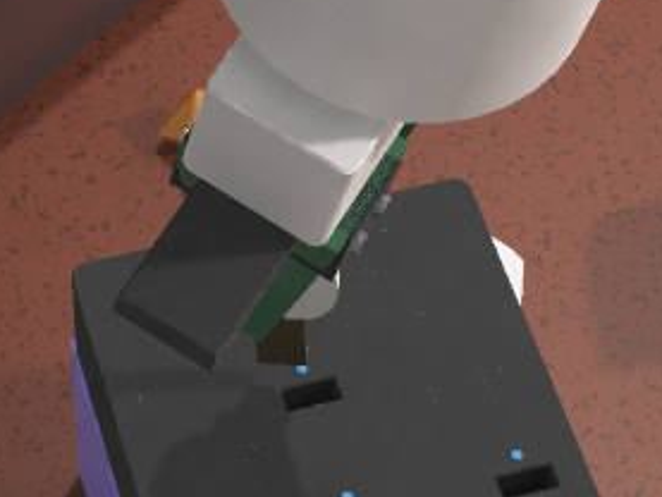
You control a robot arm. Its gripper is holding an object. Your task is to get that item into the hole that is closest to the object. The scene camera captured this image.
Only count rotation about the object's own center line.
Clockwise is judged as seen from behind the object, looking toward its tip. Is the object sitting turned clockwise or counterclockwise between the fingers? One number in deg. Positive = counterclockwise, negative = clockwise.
26

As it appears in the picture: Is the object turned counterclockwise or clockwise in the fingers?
counterclockwise

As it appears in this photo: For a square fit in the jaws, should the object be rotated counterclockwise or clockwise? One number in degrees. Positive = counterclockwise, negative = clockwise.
-26

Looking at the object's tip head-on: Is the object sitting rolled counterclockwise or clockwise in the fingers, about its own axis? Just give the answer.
clockwise
